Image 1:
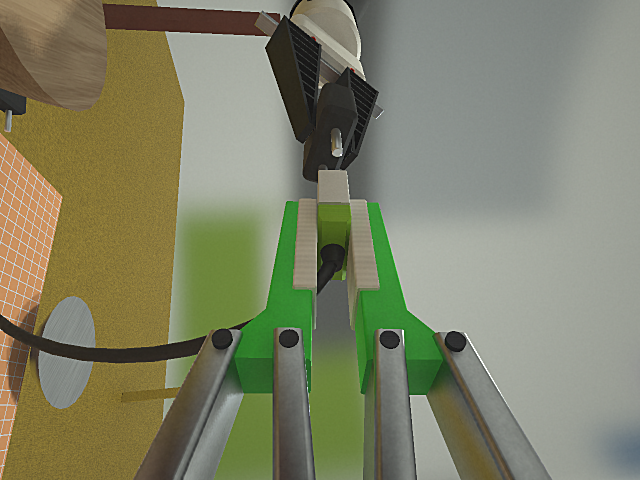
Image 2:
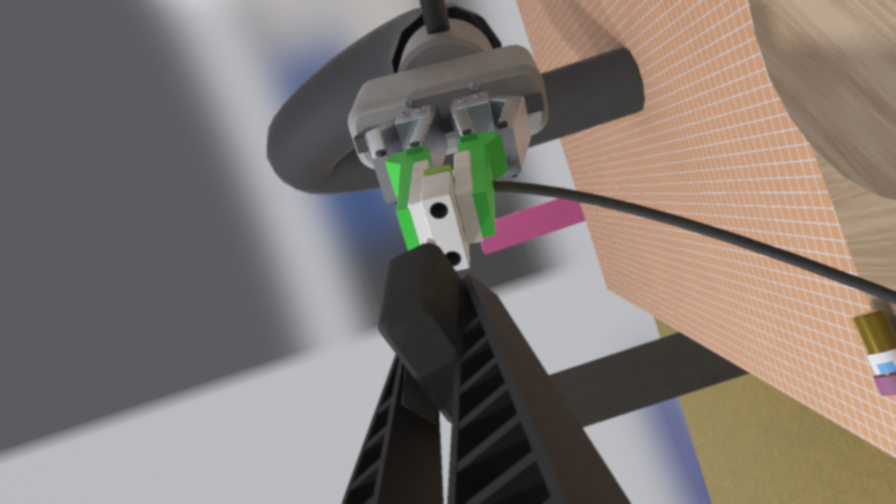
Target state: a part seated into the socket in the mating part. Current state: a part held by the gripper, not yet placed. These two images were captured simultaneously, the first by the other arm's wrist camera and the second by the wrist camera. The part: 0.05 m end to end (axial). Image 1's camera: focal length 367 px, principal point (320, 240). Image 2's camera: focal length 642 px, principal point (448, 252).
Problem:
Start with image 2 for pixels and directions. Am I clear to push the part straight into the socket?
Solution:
No. Turn the part 16° clockwise, as seen from its rear end. Then slide it straight in.

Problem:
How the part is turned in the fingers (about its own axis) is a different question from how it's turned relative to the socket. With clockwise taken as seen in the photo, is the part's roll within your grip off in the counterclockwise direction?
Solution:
No

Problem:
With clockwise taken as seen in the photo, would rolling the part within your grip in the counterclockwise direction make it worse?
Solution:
No
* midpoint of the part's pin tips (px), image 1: (330, 172)
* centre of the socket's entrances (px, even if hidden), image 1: (330, 203)
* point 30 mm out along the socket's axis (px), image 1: (329, 162)
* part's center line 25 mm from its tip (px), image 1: (328, 143)
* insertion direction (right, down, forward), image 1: [0.00, 0.67, -0.74]
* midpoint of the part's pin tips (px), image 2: (444, 267)
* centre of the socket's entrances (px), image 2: (445, 235)
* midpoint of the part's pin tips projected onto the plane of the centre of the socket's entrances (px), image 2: (445, 234)
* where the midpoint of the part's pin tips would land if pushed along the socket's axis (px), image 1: (331, 202)

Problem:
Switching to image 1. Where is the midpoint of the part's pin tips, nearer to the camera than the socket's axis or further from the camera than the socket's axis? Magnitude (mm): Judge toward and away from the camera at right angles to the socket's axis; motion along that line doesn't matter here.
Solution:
0.3 mm nearer
